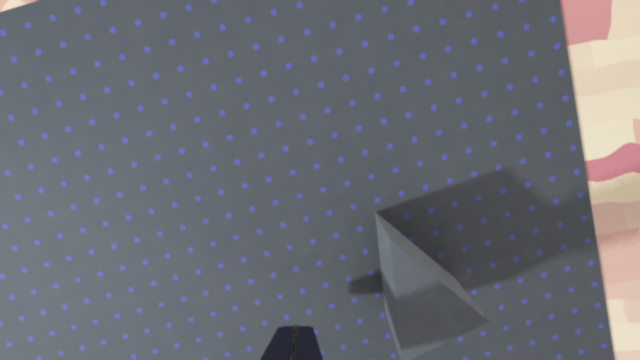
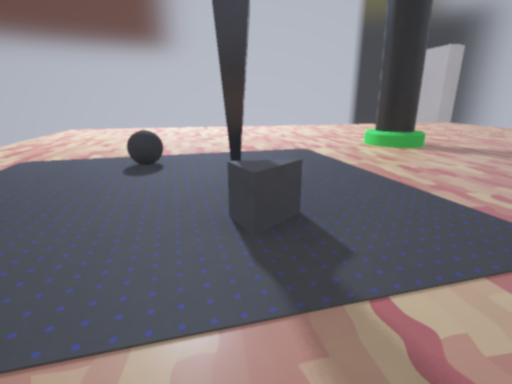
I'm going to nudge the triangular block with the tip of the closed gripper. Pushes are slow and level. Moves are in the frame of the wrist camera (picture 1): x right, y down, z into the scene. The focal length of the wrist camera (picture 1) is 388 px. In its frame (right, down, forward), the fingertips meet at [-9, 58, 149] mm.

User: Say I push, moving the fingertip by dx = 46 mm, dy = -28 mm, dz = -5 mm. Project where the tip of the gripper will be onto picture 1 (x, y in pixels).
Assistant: [418, 261]

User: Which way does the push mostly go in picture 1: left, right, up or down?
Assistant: right

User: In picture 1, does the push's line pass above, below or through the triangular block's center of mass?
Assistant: Above it

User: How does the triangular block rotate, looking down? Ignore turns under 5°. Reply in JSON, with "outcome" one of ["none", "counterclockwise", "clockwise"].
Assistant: {"outcome": "clockwise"}

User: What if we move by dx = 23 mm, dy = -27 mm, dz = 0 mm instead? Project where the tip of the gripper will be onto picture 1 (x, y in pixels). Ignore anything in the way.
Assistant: [354, 261]

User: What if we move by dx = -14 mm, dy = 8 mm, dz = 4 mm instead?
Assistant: [260, 347]
